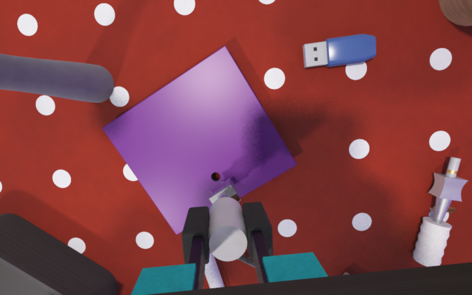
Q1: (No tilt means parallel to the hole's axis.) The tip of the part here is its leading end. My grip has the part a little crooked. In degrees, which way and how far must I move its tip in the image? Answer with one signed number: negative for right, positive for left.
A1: -6°
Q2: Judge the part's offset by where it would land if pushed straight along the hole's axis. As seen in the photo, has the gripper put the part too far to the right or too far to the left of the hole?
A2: It has put it too far to the right.
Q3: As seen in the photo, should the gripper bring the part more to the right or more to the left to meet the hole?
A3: It should bring it more to the left.
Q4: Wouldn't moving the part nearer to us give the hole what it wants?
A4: Yes
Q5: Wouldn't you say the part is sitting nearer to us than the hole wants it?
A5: No
